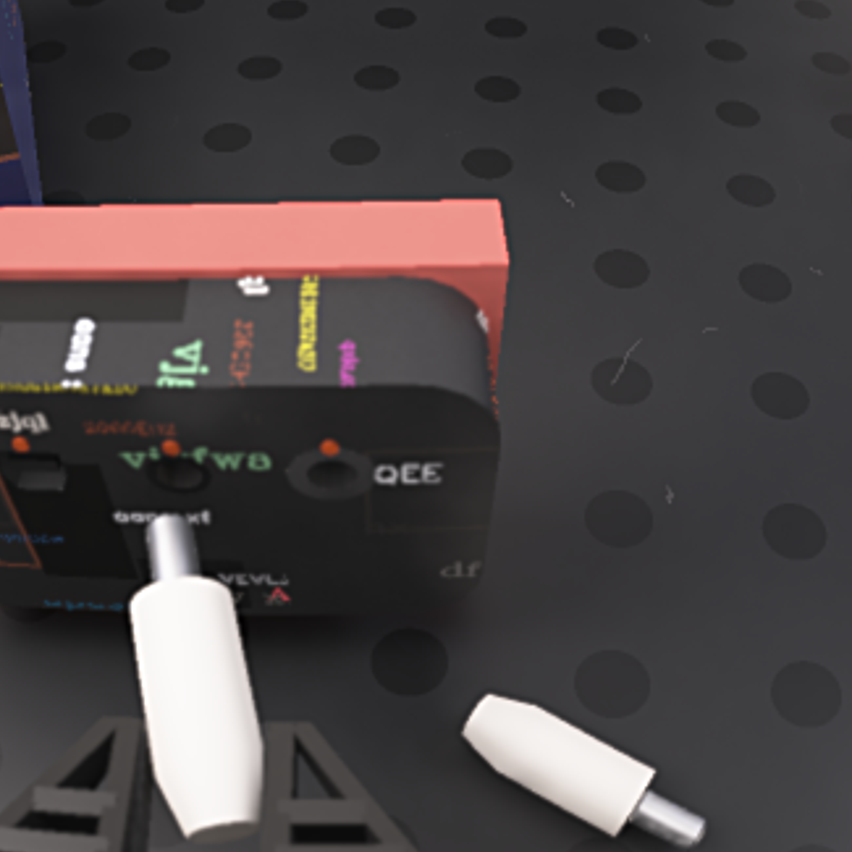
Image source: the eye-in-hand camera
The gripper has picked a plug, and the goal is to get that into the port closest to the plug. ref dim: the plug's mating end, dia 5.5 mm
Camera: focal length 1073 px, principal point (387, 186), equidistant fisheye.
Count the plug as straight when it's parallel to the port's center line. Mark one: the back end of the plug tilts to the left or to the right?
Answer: right
